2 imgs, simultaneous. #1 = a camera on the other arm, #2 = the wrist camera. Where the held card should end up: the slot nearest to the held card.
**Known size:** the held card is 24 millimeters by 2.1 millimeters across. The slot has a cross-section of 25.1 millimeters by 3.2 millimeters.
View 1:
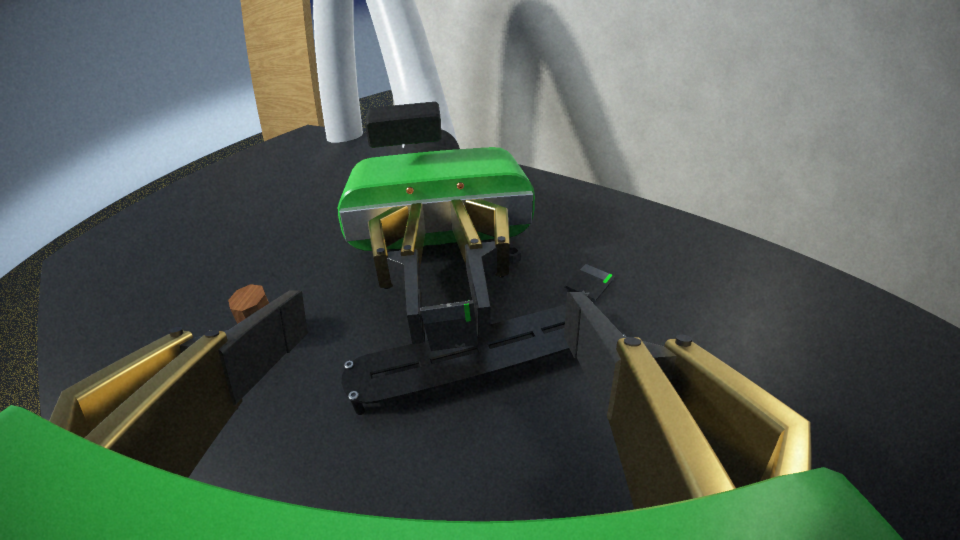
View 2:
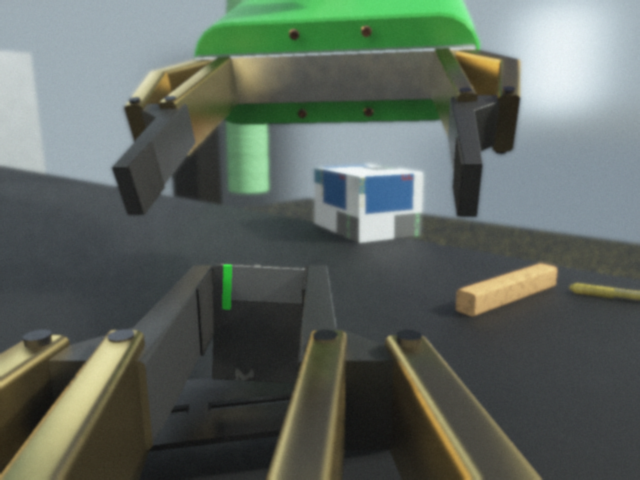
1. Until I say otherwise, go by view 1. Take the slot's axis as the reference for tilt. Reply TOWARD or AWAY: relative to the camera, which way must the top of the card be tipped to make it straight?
AWAY
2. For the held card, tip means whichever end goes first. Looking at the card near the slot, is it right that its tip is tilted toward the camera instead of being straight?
No
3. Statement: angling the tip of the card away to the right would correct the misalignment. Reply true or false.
false
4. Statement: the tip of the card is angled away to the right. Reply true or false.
true
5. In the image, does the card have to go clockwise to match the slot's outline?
No.
